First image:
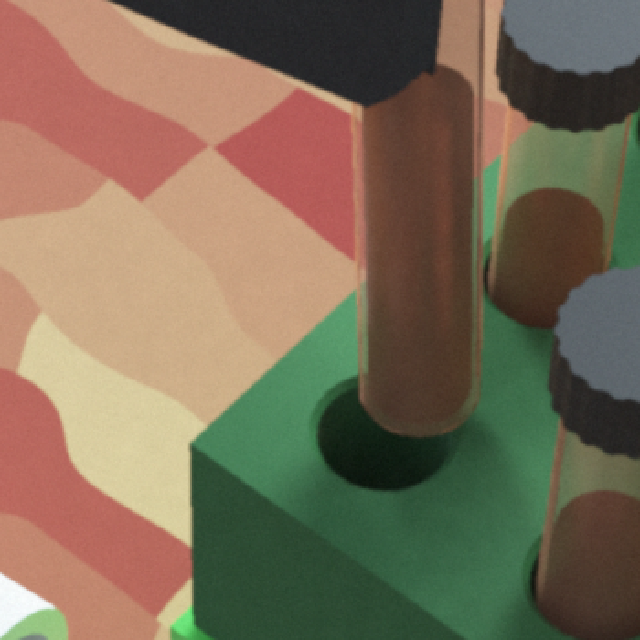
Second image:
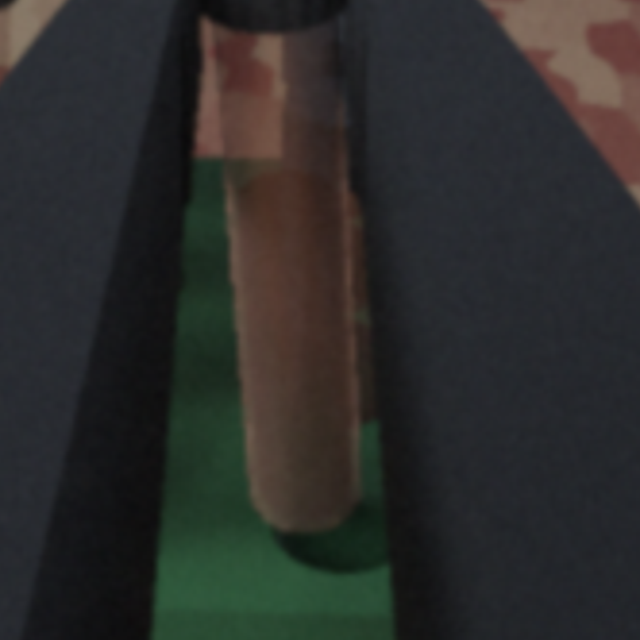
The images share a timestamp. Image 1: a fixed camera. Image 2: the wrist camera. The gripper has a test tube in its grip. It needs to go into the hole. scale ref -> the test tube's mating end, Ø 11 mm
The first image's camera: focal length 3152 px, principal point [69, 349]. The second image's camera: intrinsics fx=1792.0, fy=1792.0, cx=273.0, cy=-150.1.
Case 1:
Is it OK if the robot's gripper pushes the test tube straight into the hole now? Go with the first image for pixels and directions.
No. Tilt the test tube's top 4° to the right and 9° nearer to the camera, pivoting on its bottom. Move the test tube 3 mm to the left and 2 mm nearer to the camera. Then guide it straight in.
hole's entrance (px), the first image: [383, 431]
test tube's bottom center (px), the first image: [420, 398]
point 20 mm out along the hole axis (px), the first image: [393, 296]
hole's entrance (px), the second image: [339, 529]
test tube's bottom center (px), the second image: [306, 496]
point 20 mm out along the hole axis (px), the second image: [348, 350]
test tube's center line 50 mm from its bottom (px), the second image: [278, 59]
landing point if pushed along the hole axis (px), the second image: [305, 520]
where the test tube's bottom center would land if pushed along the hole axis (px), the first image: [418, 416]
